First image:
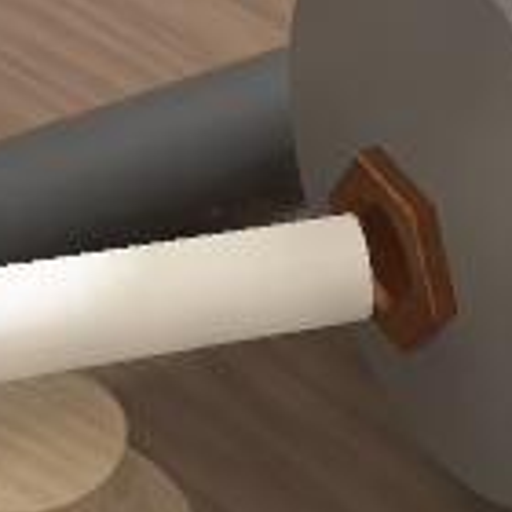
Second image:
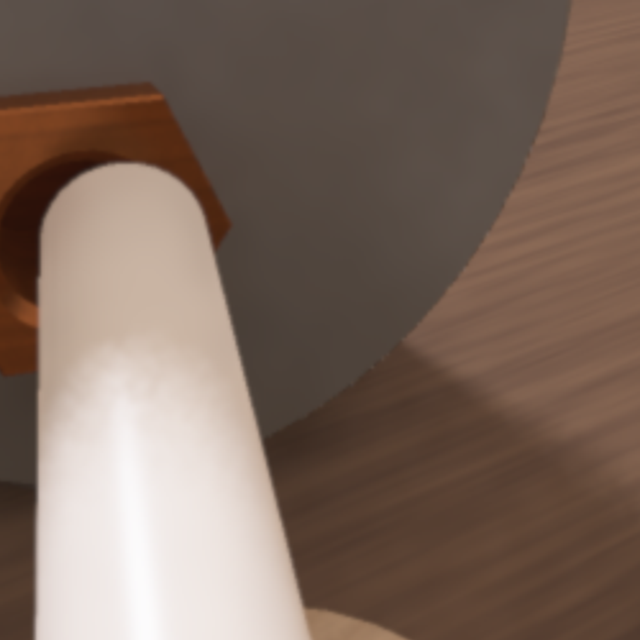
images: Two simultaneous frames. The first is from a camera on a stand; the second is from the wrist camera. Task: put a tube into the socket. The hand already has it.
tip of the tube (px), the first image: (358, 266)
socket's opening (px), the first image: (378, 255)
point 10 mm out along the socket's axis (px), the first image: (326, 274)
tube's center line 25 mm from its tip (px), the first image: (208, 290)
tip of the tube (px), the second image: (123, 243)
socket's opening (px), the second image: (79, 245)
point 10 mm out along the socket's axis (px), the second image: (105, 285)
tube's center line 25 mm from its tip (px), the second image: (137, 364)
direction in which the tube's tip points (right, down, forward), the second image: [0.00, -0.60, 0.80]
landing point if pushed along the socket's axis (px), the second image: (107, 220)
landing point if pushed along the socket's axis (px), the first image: (388, 255)
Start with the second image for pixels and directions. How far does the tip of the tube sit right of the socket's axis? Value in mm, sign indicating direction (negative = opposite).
3.2
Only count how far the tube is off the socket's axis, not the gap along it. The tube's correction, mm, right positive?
-3.2 mm
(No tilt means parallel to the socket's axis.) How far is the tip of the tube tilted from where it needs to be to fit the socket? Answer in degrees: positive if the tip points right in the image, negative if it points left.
+14°
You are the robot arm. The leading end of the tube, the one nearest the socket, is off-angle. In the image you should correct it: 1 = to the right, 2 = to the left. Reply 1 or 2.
2
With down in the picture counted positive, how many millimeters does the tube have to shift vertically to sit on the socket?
2.6 mm
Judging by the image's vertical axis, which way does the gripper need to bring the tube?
Down
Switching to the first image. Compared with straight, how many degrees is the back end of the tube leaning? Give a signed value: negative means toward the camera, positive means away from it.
+10°
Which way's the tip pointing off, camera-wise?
Toward the camera.
